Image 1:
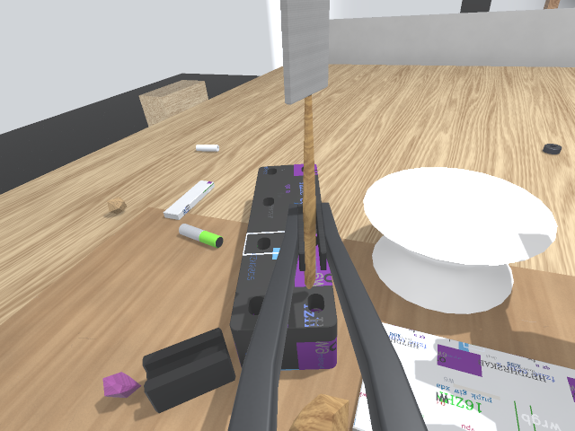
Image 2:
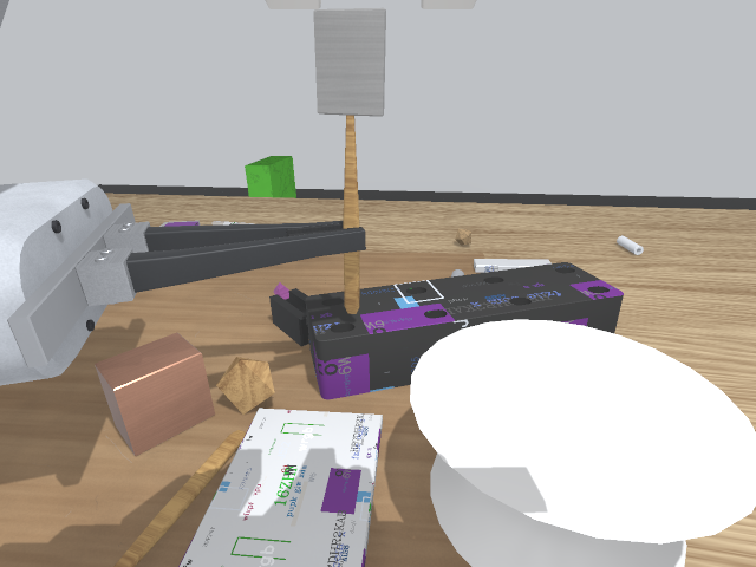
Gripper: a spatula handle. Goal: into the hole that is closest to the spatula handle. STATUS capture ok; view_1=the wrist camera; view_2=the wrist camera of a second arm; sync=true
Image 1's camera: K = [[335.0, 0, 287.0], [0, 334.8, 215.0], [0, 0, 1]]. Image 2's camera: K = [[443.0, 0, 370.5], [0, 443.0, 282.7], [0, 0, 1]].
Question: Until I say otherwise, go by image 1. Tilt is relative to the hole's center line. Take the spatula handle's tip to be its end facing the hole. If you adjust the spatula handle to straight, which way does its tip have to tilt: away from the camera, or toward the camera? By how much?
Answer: Away from the camera, 1.8 degrees
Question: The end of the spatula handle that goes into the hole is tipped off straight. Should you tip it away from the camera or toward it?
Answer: away
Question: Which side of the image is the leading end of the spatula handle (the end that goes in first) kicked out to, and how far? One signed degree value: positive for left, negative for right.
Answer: 2.0°
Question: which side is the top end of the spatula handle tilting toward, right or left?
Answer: right
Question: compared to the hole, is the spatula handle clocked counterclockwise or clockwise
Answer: clockwise
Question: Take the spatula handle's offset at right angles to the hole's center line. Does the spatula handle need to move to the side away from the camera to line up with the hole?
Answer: No
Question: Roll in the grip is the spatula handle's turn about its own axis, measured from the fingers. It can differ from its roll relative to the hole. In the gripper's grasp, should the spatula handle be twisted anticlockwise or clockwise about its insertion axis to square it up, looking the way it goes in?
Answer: Anticlockwise
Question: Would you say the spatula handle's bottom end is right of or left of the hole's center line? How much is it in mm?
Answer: 2.6 mm left
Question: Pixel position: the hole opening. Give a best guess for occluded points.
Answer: [315, 302]
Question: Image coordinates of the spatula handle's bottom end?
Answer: [310, 285]
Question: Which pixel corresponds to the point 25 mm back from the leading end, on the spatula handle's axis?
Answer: [309, 249]
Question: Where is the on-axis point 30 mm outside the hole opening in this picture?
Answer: [314, 261]
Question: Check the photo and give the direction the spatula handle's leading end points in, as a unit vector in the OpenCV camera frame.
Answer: [0.04, 0.84, 0.54]
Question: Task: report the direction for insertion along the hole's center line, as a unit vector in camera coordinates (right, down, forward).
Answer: [0.08, 0.82, 0.56]
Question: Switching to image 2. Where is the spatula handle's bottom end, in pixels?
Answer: [352, 313]
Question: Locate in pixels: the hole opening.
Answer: [342, 327]
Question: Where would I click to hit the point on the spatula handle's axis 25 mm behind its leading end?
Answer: [351, 270]
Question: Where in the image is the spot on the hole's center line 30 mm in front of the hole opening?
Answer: [339, 276]
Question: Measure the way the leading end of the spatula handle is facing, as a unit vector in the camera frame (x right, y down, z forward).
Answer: [-0.01, 0.90, 0.44]
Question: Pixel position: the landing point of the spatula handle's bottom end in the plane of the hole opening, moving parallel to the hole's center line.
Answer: [352, 324]
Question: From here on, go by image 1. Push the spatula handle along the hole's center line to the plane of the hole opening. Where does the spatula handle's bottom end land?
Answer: [310, 294]
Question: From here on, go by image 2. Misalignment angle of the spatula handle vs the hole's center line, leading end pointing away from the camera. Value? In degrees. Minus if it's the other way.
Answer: 1.6
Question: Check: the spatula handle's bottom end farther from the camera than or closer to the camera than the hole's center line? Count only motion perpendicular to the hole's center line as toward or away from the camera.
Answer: Farther
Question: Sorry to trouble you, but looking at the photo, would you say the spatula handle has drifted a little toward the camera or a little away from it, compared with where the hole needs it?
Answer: away
